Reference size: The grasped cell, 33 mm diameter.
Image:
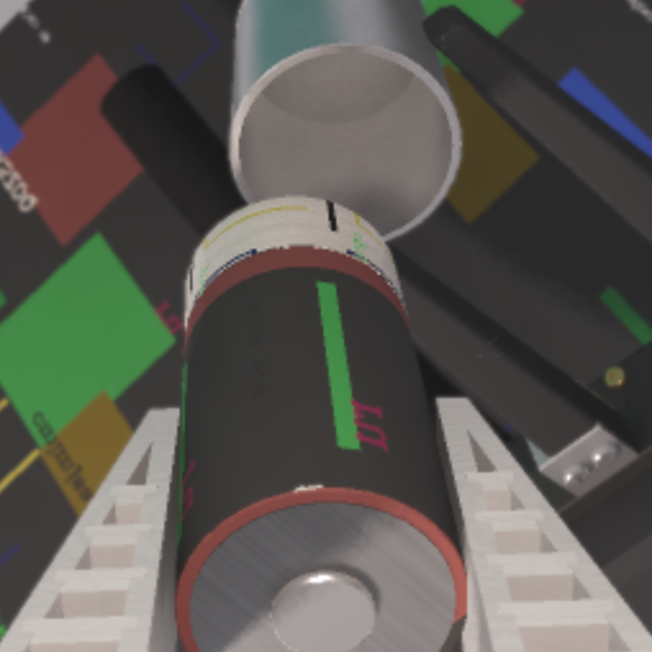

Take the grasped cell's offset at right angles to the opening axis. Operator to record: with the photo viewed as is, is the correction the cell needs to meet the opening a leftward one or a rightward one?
Rightward
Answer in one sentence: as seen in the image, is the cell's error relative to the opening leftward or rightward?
Its error is leftward.
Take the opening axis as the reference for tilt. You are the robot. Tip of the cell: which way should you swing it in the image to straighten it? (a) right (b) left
a
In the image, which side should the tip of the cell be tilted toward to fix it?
Right
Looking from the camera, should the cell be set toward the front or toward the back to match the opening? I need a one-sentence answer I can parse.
It should be set toward the front.
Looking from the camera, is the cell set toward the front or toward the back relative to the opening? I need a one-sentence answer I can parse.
It is set toward the back.
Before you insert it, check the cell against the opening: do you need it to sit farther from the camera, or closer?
Closer
